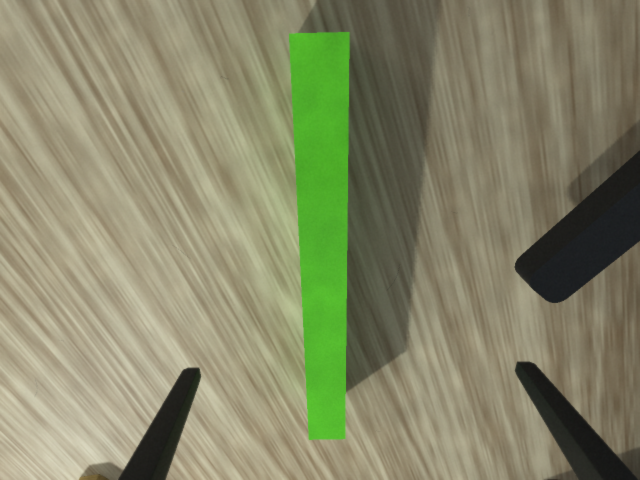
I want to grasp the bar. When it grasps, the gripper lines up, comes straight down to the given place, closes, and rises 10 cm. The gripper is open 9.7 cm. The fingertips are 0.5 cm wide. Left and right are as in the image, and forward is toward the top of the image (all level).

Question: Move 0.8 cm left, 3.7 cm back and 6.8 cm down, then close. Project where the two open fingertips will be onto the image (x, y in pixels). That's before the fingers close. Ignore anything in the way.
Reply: (231, 329) and (420, 326)

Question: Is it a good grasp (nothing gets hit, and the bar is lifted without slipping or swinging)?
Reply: Yes.

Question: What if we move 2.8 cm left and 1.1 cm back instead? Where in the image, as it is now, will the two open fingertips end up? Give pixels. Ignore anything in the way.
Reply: (117, 397) and (420, 392)

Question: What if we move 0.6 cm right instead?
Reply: (218, 372) and (534, 366)

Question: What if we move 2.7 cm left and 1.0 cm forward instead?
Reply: (106, 347) and (433, 341)
